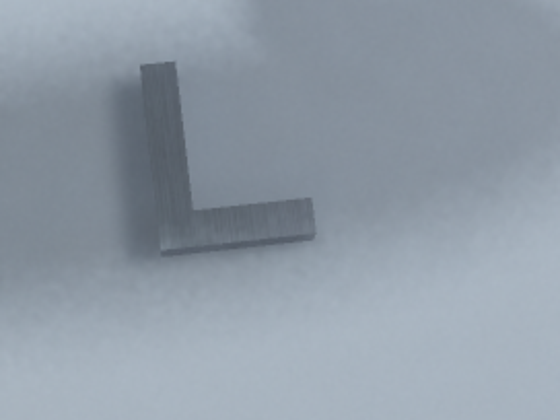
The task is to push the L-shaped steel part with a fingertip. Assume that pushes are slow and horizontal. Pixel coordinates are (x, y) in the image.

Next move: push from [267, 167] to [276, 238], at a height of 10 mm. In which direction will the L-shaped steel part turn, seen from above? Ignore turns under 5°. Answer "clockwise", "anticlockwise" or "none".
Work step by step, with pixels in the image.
In the image, it goes mostly down.
The center of mass is at [200, 184].
The push's line passes right of the center of mass.
Pushing down, right of the center of mass, turns it clockwise.
Answer: clockwise
